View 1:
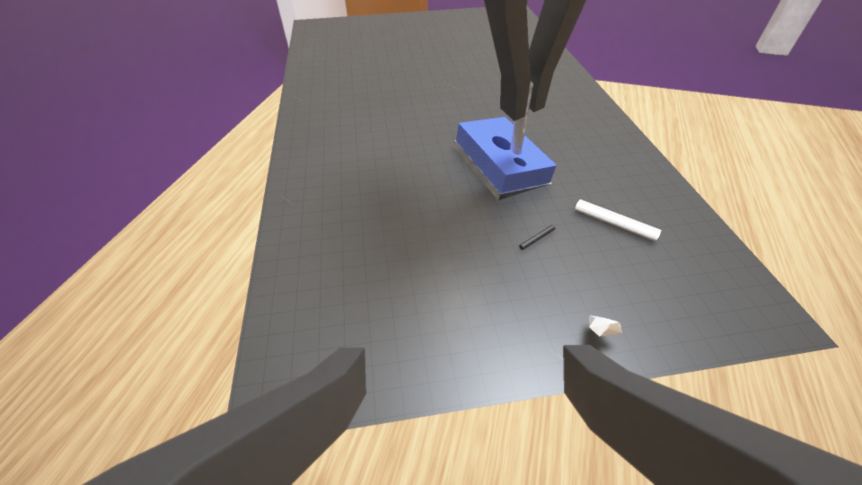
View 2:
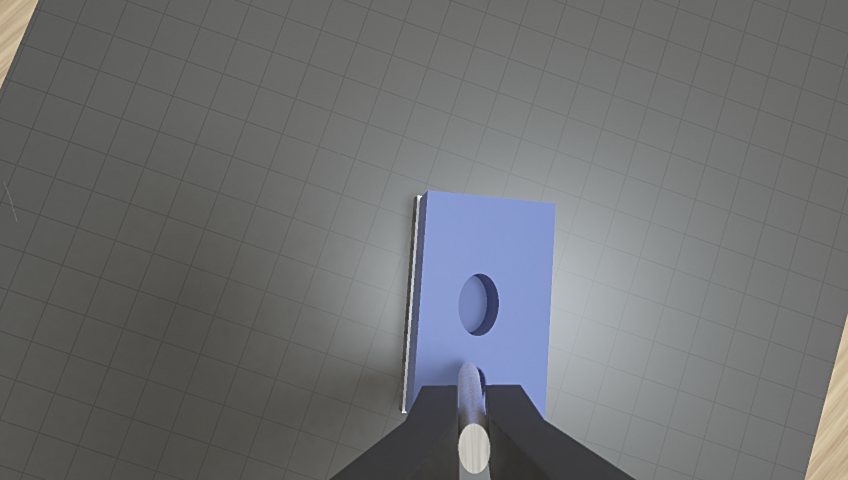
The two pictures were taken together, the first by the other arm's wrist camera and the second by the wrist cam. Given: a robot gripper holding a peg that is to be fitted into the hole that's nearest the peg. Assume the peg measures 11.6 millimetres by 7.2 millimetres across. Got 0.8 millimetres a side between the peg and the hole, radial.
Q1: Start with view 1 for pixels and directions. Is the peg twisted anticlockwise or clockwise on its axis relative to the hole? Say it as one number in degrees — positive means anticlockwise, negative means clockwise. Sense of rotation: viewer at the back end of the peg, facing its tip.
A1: 6
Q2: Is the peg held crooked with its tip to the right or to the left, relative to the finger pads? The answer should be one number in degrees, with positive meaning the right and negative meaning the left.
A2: 0
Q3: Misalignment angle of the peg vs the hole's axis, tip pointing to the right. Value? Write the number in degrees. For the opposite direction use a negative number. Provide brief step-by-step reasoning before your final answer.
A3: Tip at (515, 150)
30 mm back along its center line: (520, 119)
If it were straight, that would be at (525, 115)
The difference has a component of 3.8 px to the left
At about 1.37 px/mm, that's 3.8 / 1.37 = 2.8 mm
Its back end leans asin(2.8 / 30) = 5° that way, so its tip points to the right
Final answer: 5
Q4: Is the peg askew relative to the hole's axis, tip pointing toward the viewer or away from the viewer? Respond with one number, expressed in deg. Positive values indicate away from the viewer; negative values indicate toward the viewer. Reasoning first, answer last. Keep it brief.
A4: Tip at (515, 150)
30 mm back along its center line: (520, 119)
If it were straight, that would be at (525, 115)
The difference has a component of 4.3 px toward the viewer
At about 0.62 px/mm, that's 4.3 / 0.62 = 6.9 mm
Its back end leans asin(6.9 / 30) = 13° that way, so its tip points away from the viewer
Final answer: 13
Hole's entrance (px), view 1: (520, 161)
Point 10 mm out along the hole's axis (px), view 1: (523, 150)
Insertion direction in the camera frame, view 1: [-0.10, 0.71, 0.70]
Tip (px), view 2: (468, 379)
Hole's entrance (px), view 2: (473, 386)
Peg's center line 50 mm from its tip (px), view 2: (472, 431)
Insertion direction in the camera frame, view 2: [-0.18, 0.07, 0.98]
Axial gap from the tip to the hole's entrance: 8.9 mm
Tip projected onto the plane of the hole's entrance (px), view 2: (462, 375)
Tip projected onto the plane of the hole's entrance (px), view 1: (513, 159)
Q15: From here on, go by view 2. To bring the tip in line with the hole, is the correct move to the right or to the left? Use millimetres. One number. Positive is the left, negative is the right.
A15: -4.0
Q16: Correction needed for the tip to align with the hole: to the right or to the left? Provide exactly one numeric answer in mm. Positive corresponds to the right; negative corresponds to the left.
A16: 4.0
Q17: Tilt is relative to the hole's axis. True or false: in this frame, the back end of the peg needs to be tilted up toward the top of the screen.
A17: True
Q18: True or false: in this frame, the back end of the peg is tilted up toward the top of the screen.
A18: False
